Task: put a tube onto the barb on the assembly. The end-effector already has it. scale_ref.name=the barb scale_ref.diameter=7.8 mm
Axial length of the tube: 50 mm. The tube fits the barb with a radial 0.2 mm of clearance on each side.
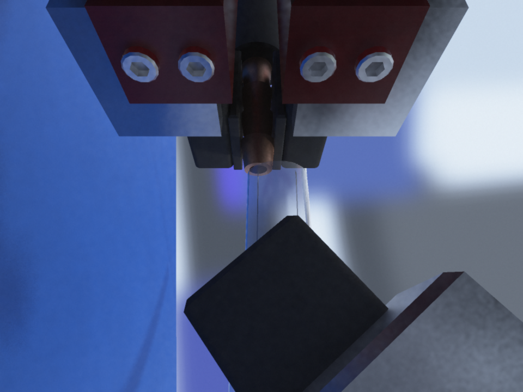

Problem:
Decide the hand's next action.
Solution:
Move the tube 4.0 mm left and 1.6 mm to the far side. Then guide it straight on.
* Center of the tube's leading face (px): (277, 174)
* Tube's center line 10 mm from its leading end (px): (277, 218)
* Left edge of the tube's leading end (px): (247, 174)
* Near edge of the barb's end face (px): (257, 162)
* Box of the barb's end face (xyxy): [244, 162, 272, 175]
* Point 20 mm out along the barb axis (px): (260, 259)
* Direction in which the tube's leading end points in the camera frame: [0.02, -0.92, 0.39]
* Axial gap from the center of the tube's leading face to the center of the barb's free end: 2.1 mm
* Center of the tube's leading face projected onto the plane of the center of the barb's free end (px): (276, 165)
